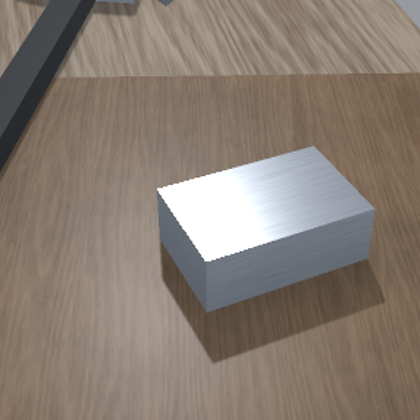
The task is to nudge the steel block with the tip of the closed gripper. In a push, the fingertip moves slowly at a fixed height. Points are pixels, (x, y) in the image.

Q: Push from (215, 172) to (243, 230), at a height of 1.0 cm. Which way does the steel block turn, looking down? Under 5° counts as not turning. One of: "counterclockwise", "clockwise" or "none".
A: counterclockwise
